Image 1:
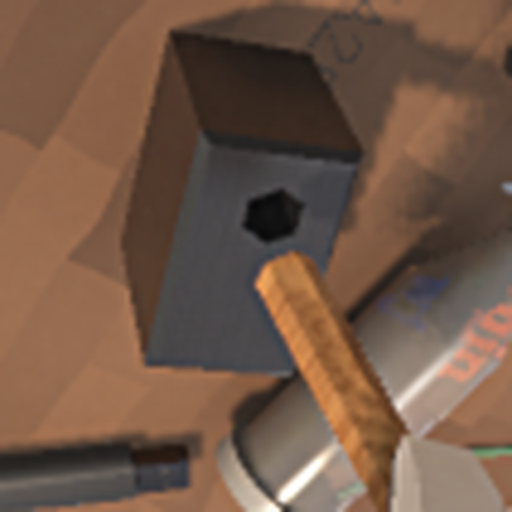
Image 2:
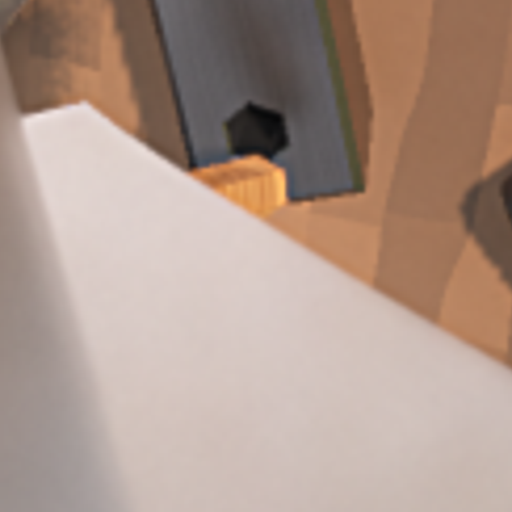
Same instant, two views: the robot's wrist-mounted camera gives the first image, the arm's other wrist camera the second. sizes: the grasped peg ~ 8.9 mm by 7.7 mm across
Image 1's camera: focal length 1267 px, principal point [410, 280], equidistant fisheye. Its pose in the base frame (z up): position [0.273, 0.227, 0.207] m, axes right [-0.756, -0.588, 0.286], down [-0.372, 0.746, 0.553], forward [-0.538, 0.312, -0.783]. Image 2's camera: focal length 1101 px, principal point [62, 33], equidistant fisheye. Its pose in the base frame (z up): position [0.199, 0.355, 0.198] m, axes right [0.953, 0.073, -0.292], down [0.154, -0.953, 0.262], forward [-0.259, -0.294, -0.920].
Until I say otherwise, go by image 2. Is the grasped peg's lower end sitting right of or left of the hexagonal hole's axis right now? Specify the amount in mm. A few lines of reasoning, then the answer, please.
Tip at [260, 187], hexagonal hole at [256, 135]
Gap along the axis ≈ 17.9 mm
Pushed straight in, it lands at [275, 142]
Its miss has a component of 19.9 px right
Scale that way ≈ 6.5 px/mm
Offset = 19.9 / 6.5 = 3.1 mm
Answer: 3.1 mm right

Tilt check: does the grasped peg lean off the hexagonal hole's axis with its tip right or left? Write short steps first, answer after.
Tip at [260, 187]
10 mm back along its center line: [223, 198]
If it were straight, that would be at [250, 217]
The difference has a component of 31.8 px left
At about 7.65 px/mm, that's 31.8 / 7.65 = 4.2 mm
Its back end leans asin(4.2 / 10) = 25° that way, so its tip points right
Answer: right

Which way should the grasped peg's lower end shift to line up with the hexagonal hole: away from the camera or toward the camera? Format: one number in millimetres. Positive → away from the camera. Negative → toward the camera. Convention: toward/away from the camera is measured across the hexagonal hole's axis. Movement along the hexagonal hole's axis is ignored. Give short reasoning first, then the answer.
Image 2: tip at [260, 187], hexagonal hole at [256, 135]
Image 1: tip at [284, 271], hexagonal hole at [274, 218]
Let g be the gap along the axis, d the offset away from image 2's camera, and s the offset to the right in image 2
s ≈ 3.1 mm
In image 2 it looks 6.6 mm out along the axis: 0.37 g + 0.93 d - 0.02 s = 6.6
In image 1 it looks 7.6 mm out along the axis: 0.55 g - 0.39 d - 0.74 s = 7.6
Solving: g = 18.0 mm, d = 0.0 mm
Answer: 0.0

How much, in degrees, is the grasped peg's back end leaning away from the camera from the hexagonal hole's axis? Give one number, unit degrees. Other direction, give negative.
-6
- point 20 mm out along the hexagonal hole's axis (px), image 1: [301, 289]
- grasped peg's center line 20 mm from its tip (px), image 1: [344, 382]
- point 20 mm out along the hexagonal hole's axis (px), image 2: [237, 186]
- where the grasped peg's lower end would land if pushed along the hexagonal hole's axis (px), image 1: [260, 208]
